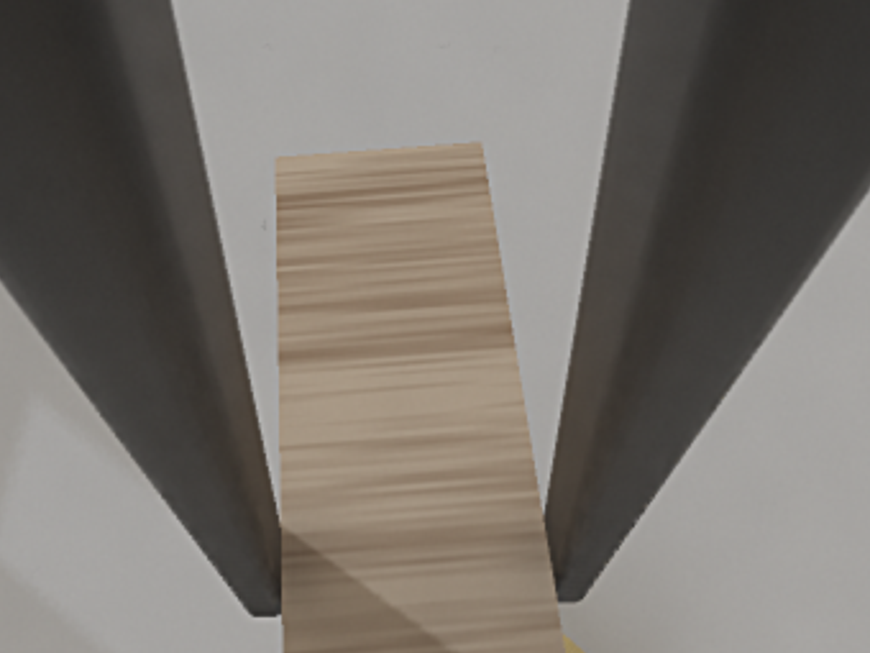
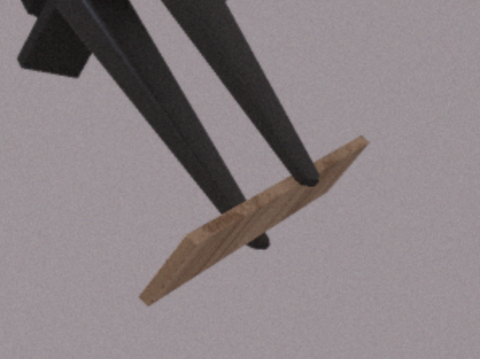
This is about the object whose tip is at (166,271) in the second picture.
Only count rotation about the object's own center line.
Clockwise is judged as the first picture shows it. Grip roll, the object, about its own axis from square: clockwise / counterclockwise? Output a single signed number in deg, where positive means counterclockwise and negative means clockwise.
2
